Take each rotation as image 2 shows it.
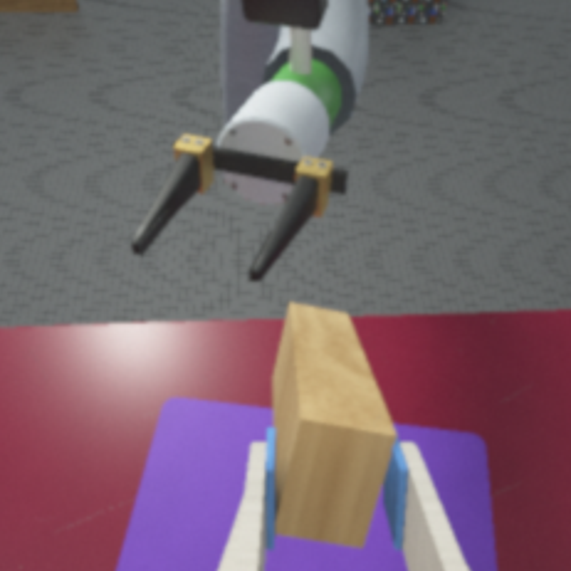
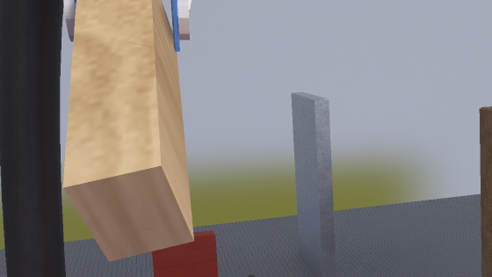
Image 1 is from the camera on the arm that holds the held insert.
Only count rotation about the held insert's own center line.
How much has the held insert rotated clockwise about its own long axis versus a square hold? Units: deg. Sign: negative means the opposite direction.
-12.1

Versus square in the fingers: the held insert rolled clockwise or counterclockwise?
Counterclockwise
